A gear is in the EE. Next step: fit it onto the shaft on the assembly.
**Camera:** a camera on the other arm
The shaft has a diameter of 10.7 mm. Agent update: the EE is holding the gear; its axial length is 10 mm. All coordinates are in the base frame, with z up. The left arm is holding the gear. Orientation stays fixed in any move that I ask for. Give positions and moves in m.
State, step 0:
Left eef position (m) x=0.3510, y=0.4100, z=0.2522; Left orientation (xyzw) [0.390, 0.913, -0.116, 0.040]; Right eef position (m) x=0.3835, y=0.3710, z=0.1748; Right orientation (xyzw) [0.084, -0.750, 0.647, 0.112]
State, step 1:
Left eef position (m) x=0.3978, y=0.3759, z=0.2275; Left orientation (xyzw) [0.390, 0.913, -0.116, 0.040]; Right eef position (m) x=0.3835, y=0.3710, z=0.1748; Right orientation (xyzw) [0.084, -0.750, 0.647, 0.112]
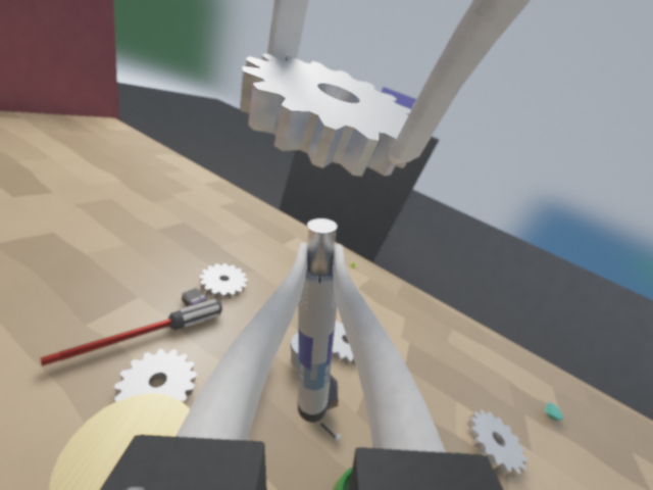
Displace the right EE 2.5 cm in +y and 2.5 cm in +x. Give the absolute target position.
x=0.4085, y=0.3960, z=0.1748
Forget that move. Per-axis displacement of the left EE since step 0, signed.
x=0.0468, y=-0.0341, z=-0.0247
